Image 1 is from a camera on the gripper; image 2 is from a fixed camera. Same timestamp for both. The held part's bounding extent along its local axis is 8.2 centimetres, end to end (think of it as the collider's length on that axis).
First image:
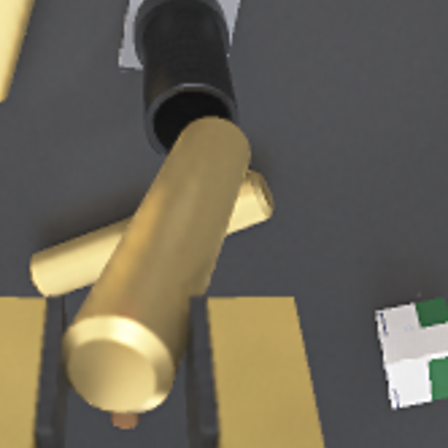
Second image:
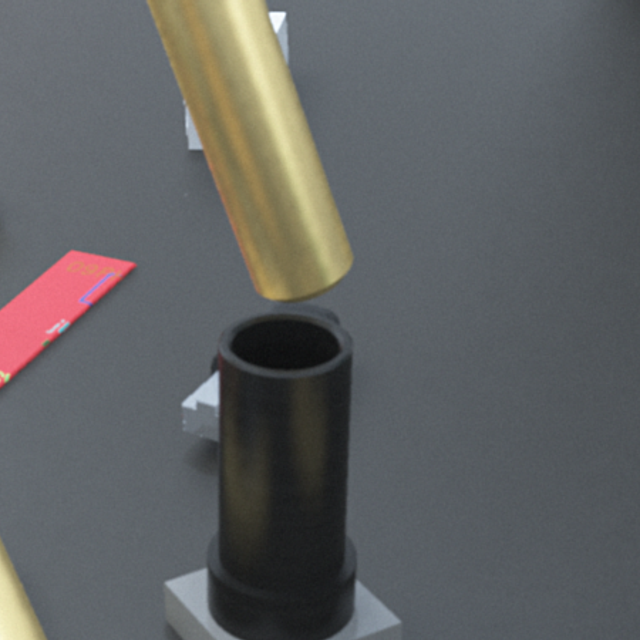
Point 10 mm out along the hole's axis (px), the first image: [195, 150]
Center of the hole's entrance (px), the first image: [192, 125]
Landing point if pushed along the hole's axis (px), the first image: [211, 126]
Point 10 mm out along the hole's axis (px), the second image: [286, 285]
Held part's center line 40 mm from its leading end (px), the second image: [224, 52]
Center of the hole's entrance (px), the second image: [285, 341]
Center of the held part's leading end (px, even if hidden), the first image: [214, 149]
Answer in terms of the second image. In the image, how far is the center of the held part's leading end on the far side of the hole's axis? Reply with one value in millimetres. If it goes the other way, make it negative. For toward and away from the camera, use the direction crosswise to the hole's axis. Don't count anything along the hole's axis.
3
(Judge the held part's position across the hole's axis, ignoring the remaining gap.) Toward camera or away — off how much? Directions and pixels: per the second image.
3 mm away from the camera.
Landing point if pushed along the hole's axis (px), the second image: [306, 333]
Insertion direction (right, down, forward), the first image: [0.00, -0.51, 0.86]
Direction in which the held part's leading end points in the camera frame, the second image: [0.34, 0.83, 0.45]
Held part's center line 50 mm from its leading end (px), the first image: [164, 260]
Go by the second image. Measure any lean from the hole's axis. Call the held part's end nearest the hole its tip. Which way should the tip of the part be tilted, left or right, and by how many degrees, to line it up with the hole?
Left, 19 degrees
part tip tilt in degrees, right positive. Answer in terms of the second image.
19
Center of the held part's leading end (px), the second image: [307, 282]
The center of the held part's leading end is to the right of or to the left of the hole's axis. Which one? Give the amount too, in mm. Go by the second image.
Right, 3 mm
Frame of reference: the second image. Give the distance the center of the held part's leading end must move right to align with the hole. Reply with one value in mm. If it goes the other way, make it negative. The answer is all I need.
-3
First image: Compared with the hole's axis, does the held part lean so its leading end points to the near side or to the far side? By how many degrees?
Far side, 14 degrees
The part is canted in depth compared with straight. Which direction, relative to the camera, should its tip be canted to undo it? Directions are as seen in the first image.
Toward the camera
